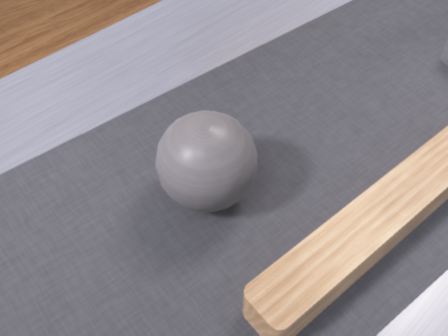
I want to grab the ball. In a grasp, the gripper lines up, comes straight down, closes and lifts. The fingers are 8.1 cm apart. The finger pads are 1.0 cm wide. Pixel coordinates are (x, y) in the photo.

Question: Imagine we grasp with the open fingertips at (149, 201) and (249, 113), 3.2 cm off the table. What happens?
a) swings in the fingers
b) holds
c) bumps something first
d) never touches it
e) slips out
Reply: b
